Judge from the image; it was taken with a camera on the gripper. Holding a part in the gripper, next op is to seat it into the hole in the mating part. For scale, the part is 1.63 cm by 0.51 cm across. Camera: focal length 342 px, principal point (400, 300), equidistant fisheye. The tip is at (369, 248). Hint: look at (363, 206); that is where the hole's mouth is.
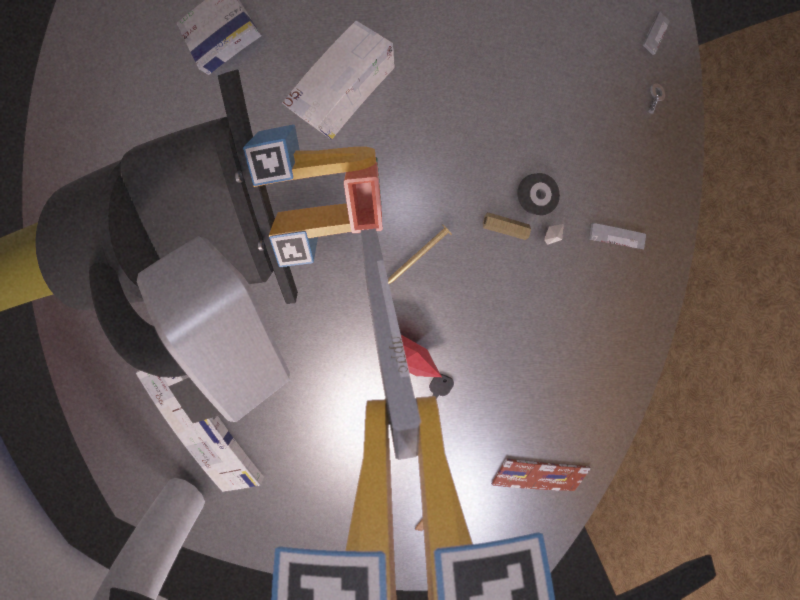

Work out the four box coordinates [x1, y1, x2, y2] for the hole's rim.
[351, 184, 375, 227]
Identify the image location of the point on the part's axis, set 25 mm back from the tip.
(378, 296)
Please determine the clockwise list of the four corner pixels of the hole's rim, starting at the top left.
(351, 185), (370, 184), (375, 225), (357, 227)
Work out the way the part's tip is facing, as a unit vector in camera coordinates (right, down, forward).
[-0.17, -0.66, 0.73]
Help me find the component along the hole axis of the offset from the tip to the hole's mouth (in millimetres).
21.2
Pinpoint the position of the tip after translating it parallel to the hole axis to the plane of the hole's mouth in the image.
(370, 217)
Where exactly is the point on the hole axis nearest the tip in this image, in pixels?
(362, 236)
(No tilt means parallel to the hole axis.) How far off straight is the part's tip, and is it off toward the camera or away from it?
3°, away from the camera
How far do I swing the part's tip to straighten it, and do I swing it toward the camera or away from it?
3°, toward the camera
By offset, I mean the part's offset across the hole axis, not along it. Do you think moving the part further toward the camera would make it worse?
No
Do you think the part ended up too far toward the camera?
No
